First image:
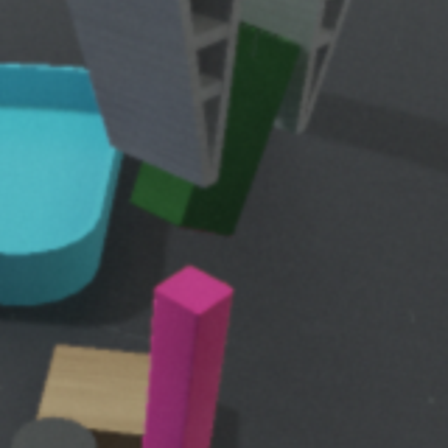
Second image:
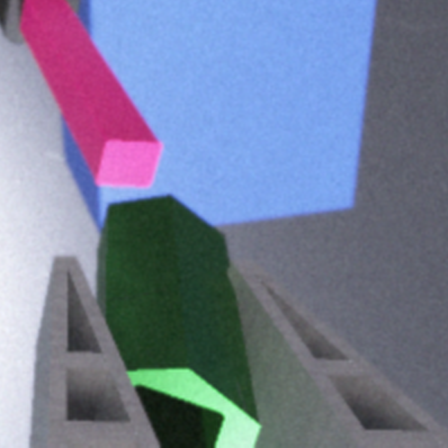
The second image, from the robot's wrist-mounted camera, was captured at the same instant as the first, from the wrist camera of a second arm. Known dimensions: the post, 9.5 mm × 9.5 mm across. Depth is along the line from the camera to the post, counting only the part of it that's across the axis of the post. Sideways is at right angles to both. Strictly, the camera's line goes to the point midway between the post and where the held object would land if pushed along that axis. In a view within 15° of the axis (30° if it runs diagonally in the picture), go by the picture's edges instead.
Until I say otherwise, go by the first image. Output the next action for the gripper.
Tilt the gripped part's tail end 13 degrees left and 17 degrees towards the camera, pivoting on its leading end. Shift the gripped part 3.0 mm right and 2.0 mm towards the camera. Then guide it straight on.
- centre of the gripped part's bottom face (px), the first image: (183, 213)
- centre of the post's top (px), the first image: (194, 289)
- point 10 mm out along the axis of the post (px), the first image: (199, 239)
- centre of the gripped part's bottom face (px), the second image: (158, 241)
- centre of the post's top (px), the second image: (128, 164)
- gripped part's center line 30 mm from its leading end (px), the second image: (170, 413)
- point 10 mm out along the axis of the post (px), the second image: (154, 207)
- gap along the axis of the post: 13.3 mm
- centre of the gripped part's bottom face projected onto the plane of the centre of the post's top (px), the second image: (124, 180)
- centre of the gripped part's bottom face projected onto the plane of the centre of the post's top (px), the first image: (176, 280)

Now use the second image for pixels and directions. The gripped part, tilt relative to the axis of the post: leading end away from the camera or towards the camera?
away

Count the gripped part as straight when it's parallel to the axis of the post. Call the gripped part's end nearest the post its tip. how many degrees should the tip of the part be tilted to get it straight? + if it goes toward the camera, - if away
+13°
